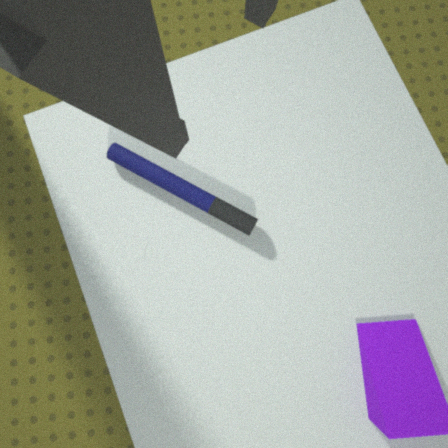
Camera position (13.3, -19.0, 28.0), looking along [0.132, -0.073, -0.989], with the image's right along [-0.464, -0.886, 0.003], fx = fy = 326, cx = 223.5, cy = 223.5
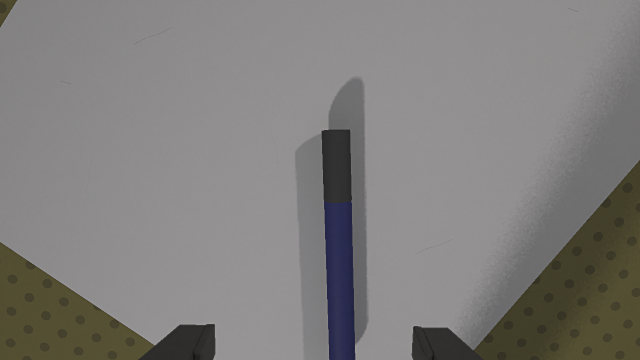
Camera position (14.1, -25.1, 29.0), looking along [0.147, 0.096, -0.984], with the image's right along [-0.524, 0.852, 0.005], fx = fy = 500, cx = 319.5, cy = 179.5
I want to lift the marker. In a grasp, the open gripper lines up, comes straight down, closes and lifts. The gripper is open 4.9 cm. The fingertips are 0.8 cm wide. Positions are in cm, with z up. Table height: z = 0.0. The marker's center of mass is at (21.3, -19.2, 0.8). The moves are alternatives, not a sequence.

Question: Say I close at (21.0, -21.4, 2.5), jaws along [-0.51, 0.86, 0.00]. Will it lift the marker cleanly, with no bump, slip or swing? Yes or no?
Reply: No

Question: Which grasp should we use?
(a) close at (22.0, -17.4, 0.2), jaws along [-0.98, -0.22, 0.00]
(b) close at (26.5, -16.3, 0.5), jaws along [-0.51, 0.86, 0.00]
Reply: (b)

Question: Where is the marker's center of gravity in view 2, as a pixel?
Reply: (339, 249)

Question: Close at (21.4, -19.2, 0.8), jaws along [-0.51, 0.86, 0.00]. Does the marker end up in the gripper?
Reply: Yes.

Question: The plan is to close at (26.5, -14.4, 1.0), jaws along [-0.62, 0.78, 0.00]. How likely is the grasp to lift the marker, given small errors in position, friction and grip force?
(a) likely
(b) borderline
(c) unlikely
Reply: b

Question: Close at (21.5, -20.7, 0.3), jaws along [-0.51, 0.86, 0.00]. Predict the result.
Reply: It's held firmly, and lifts cleanly.

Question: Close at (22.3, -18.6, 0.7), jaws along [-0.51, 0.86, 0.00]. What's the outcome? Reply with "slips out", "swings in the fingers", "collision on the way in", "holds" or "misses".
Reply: holds
